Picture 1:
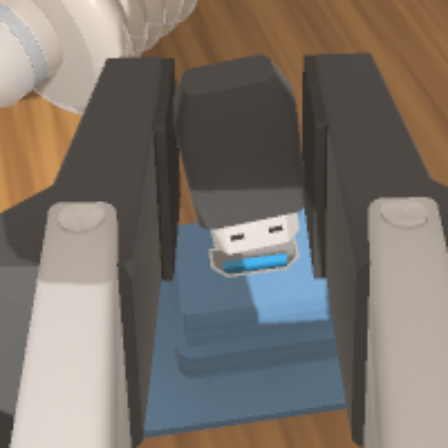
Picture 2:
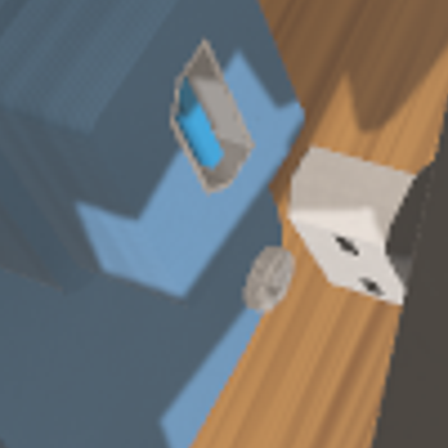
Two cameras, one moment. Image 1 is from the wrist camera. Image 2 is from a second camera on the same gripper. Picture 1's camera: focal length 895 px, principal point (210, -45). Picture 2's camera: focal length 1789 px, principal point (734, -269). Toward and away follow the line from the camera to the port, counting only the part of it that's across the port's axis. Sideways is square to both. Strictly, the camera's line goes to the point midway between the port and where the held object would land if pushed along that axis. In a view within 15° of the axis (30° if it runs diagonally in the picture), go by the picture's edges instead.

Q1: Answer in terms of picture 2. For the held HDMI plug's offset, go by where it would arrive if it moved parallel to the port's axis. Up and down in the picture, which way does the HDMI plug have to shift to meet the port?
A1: Up
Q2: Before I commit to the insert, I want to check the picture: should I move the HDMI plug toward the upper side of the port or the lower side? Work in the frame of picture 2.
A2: Move it toward the upper side in the picture.
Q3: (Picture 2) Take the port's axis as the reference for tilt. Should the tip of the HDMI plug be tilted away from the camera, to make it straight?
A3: No
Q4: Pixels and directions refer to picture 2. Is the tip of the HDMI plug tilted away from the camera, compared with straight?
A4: Yes
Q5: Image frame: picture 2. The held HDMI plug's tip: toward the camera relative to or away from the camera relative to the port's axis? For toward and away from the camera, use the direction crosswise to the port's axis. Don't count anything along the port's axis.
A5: Toward
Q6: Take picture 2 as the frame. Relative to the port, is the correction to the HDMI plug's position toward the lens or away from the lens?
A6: Away from the lens
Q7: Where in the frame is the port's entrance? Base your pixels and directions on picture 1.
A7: (254, 258)
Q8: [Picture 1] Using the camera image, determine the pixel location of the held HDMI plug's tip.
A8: (256, 237)
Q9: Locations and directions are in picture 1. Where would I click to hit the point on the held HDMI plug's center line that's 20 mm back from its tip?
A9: (242, 157)
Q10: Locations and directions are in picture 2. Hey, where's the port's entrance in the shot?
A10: (210, 126)
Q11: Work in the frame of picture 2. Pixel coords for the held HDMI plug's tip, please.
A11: (322, 221)
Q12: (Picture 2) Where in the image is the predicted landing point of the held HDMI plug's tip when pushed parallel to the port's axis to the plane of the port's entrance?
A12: (179, 172)
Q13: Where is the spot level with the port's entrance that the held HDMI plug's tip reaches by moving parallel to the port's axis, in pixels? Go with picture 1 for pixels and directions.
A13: (257, 279)
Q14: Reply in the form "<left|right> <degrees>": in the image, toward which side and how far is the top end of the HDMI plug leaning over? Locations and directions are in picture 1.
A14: left 5.3
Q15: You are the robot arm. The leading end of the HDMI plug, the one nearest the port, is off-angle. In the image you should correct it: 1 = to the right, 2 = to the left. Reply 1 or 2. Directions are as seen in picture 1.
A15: 2
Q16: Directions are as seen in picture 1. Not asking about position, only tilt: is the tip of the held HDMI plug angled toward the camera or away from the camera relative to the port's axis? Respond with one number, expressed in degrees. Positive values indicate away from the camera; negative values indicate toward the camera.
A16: 0.8
